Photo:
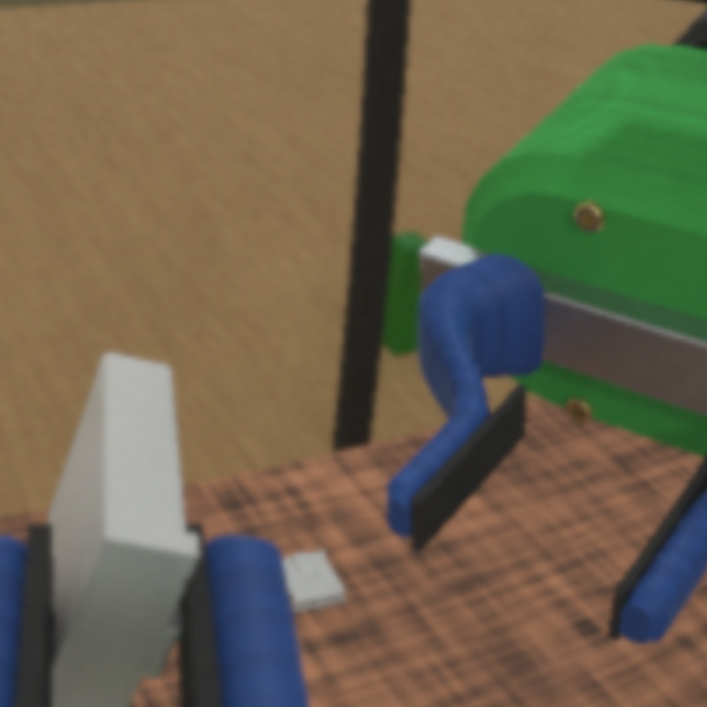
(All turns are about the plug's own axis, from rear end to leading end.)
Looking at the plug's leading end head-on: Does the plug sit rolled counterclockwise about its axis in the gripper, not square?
yes

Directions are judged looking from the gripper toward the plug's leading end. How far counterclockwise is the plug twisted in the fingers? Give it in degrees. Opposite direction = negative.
-15

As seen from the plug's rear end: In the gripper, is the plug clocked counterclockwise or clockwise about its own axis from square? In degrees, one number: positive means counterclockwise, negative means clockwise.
-15

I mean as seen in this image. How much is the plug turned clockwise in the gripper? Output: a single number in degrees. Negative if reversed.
15
